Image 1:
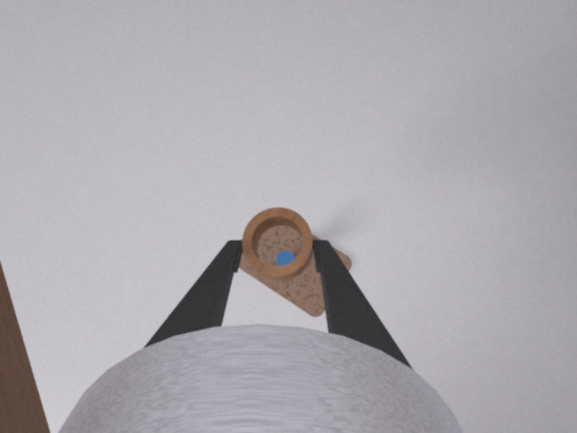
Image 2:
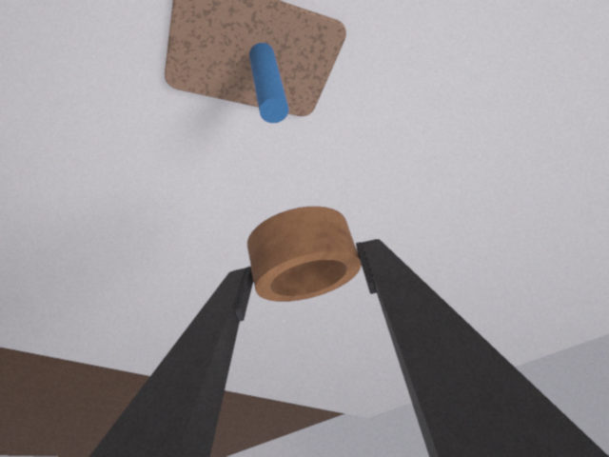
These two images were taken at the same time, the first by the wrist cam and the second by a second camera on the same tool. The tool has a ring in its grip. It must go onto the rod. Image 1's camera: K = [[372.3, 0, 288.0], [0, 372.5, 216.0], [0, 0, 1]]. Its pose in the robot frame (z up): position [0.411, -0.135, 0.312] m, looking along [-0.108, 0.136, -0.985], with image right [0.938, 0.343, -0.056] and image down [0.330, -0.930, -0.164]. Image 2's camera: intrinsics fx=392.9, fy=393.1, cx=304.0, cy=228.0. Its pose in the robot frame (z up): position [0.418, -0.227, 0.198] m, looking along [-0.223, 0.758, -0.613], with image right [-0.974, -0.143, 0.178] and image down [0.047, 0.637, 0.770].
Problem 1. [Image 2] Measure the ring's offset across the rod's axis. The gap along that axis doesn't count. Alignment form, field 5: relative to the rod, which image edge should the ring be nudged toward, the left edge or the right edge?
Right edge

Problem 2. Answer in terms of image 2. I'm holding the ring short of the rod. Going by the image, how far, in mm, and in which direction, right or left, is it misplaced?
1 mm, left

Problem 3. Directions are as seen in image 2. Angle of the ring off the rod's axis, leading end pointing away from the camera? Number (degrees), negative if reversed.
-7.7

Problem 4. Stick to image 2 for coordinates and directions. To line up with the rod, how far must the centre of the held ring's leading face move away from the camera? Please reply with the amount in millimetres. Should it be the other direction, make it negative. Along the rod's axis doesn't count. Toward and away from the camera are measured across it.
-3

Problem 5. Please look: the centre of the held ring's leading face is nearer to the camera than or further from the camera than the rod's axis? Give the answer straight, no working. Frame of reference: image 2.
further
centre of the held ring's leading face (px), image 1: [280, 248]
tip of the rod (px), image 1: [285, 259]
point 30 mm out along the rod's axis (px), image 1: [282, 257]
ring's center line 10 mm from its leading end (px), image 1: [278, 243]
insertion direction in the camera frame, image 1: [0.06, 0.16, 0.98]
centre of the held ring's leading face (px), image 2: [297, 235]
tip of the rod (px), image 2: [274, 111]
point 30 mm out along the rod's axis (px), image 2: [284, 156]
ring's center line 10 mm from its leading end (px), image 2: [304, 261]
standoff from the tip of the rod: 67 mm
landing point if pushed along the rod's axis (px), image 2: [272, 117]
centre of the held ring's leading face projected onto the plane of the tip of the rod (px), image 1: [287, 255]
